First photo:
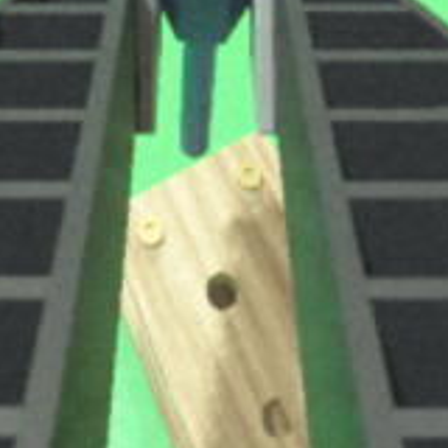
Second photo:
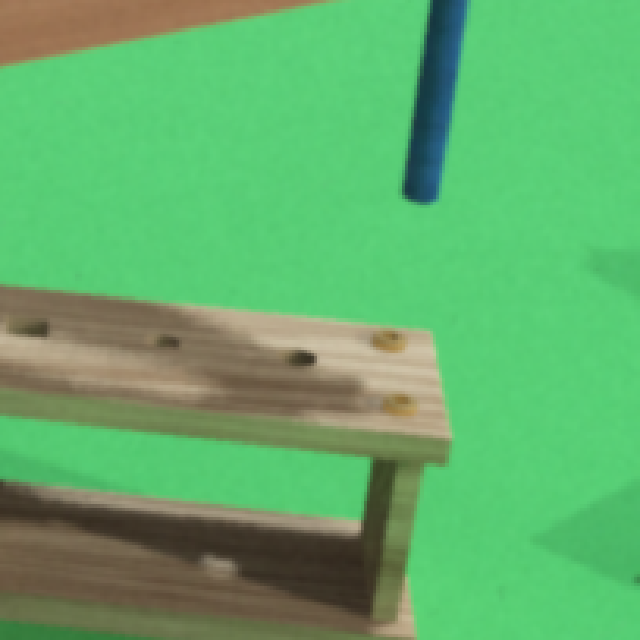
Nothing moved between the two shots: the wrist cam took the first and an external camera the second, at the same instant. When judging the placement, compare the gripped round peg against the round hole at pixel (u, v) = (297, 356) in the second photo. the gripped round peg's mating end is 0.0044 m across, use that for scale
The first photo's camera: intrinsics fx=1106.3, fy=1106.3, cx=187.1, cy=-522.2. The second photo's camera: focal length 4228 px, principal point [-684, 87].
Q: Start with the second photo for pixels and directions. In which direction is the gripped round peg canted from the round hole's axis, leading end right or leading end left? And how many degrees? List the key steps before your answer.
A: Leading end at [419, 196]
20 mm back along its center line: [443, 39]
If it were straight, that would be at [446, 37]
The difference has a component of 2.3 px left
At about 9.06 px/mm, that's 2.3 / 9.06 = 0.3 mm
Its top leans asin(0.3 / 20) = 1° that way, so its leading end points right
Answer: 1° right
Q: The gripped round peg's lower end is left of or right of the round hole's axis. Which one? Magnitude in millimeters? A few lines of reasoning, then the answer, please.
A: Leading end at [419, 196], round hole at [297, 356]
Gap along the axis ≈ 22.8 mm
Pushed straight in, it lands at [390, 372]
Its miss has a component of 94.3 px right
Scale that way ≈ 8.7 px/mm
Offset = 94.3 / 8.7 = 10.8 mm
Answer: 10.8 mm right
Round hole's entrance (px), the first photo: [221, 291]
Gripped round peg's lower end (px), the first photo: [194, 142]
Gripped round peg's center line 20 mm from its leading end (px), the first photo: [198, 71]
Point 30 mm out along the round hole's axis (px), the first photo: [222, 203]
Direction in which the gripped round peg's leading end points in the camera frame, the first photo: [-0.02, 0.81, 0.59]
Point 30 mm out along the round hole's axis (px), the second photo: [333, 125]
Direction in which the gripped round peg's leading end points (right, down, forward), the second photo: [-0.02, 0.90, 0.43]
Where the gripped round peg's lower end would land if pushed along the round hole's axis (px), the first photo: [195, 210]
